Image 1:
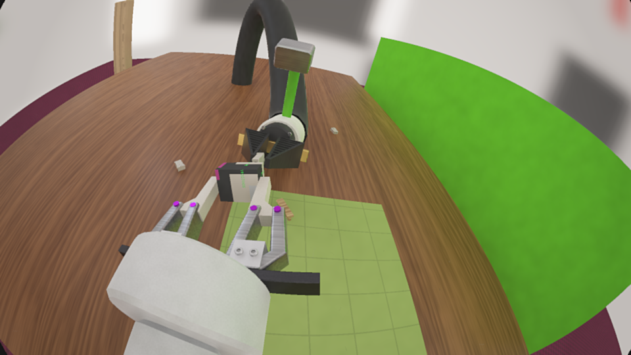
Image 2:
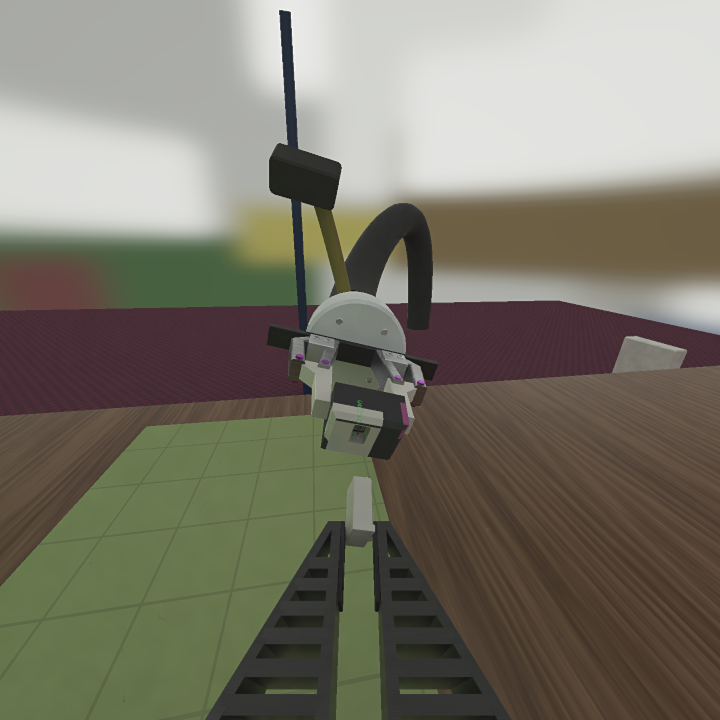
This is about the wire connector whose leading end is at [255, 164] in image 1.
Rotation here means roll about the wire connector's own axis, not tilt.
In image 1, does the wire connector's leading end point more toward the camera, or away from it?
toward

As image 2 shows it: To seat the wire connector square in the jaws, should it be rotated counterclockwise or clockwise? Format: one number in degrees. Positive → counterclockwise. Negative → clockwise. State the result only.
15
